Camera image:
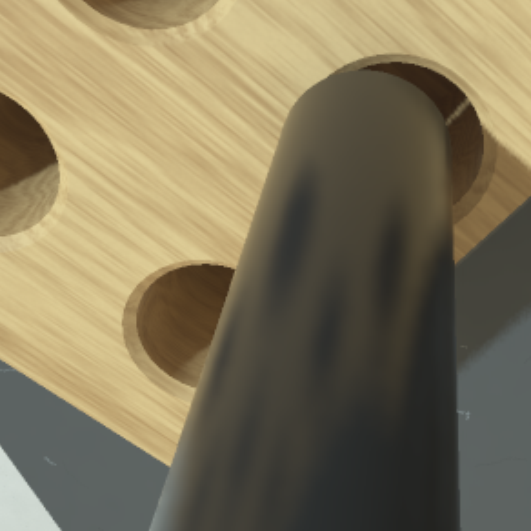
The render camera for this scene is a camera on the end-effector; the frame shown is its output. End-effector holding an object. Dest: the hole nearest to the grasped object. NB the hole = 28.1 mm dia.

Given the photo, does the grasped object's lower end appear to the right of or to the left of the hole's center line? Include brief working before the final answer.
Tip at [365, 152], hole at [395, 152]
Gap along the axis ≈ 4.3 mm
Pushed straight in, it lands at [367, 141]
Its miss has a component of 28.7 px to the left
Scale that way ≈ 6.36 px/mm
Offset = 28.7 / 6.36 = 4.5 mm
=> Left
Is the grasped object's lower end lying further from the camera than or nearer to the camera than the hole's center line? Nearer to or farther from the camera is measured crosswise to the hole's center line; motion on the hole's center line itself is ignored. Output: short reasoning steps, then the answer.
Tip at [365, 152], hole at [395, 152]
Gap along the axis ≈ 4.3 mm
Pushed straight in, it lands at [367, 141]
Its miss has a component of 8.0 px nearer to the camera
Scale that way ≈ 5.85 px/mm
Offset = 8.0 / 5.85 = 1.4 mm
=> Nearer
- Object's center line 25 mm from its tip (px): [354, 231]
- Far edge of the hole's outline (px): [385, 229]
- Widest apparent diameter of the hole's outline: 178 px
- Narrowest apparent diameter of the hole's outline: 163 px
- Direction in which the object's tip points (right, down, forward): [0.04, -0.54, 0.84]
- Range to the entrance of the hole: 16.0 cm
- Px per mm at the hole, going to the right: 6.3
